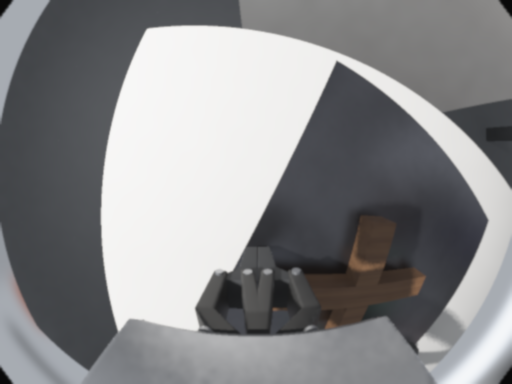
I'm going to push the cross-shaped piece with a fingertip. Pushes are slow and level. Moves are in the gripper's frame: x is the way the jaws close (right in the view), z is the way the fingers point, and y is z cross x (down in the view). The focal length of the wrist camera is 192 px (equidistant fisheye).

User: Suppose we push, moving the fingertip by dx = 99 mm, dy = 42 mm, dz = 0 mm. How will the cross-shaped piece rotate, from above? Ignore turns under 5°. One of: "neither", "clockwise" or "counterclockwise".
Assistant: neither
